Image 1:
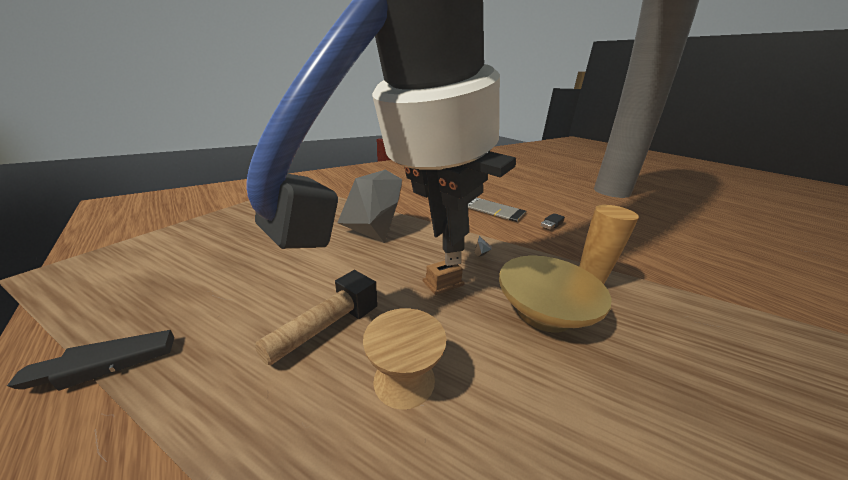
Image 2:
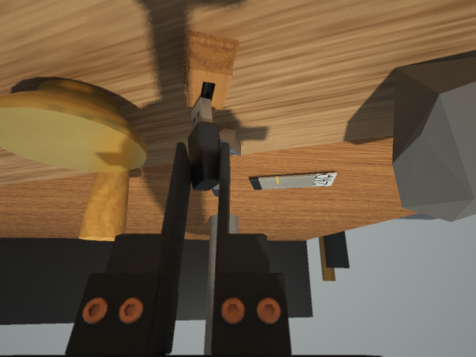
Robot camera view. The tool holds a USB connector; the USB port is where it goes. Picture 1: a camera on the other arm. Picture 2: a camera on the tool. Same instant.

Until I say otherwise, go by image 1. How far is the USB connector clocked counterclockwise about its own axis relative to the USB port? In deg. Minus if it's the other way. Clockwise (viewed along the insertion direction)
-15
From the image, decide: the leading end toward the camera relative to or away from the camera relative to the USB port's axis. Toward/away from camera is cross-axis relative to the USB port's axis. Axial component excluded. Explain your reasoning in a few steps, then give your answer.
Image 1: leading end at (453, 263), USB port at (444, 267)
Image 2: leading end at (200, 106), USB port at (207, 92)
Let g be the gap along the axis, d the offset away from image 1's camera, and s the offset to the right in image 1
s ≈ 6.3 mm
In image 1 it looks 3.3 mm out along the axis: 0.83 g + 0.56 d - 0.01 s = 3.3
In image 2 it looks -2.6 mm across the axis (right is positive): 0.73 d - 0.68 s = -2.6
Solving: g = 2.5 mm, d = 2.3 mm
Answer: away
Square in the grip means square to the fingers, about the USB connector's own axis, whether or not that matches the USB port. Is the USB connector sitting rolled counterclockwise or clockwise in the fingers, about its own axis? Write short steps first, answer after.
Across its leading end, its midline runs from (445, 264) to (460, 262)
Square in the fingers, that would run from (448, 266) to (458, 261)
So it's rolled about 28° clockwise
Answer: clockwise
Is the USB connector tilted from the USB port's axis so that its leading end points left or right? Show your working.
Leading end at (453, 263)
10 mm back along its center line: (453, 252)
If it were straight, that would be at (454, 252)
The difference has a component of 1.1 px left
At about 1.31 px/mm, that's 1.1 / 1.31 = 0.8 mm
Its rear end leans asin(0.8 / 10) = 5° that way, so its leading end points right
Answer: right
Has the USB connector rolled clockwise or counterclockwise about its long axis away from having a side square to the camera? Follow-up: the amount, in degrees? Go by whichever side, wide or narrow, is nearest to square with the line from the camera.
Can't tell exactly from this view: probably between 3° clockwise and 25° counterclockwise. I'd look again from closer, or from another side.
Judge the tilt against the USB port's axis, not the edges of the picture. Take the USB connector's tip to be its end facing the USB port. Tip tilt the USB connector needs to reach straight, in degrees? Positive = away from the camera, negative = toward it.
+5°
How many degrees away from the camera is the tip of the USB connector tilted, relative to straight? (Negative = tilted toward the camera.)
-5°
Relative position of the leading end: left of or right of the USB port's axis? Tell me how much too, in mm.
6.3 mm right
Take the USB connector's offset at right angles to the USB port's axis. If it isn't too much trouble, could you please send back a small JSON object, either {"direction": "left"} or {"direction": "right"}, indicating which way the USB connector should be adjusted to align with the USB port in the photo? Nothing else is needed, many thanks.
{"direction": "left"}
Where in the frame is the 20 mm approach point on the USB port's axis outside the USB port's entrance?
(446, 244)
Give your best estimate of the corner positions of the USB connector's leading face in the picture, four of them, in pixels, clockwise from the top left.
(444, 263), (459, 261), (461, 263), (446, 266)
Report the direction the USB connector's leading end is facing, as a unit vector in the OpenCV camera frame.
[0.03, 0.92, 0.40]
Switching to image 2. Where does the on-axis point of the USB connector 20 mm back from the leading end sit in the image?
(203, 148)
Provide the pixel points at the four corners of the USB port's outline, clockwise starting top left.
(202, 81), (215, 83), (211, 102), (199, 100)
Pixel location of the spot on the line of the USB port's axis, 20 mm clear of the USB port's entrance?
(205, 136)
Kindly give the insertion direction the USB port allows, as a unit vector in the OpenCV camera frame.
[0.00, -0.95, 0.32]
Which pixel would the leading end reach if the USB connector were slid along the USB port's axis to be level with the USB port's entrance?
(200, 101)
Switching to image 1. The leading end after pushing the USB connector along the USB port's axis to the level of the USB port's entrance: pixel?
(452, 266)
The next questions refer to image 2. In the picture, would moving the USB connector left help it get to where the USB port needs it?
No
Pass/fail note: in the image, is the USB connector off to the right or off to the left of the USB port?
Off to the left
